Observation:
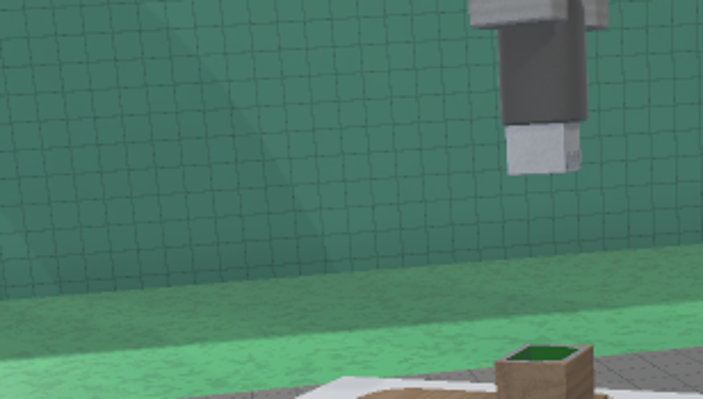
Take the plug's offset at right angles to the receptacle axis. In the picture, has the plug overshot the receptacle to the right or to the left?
It has overshot to the right.
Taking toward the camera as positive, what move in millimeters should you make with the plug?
6.2 mm
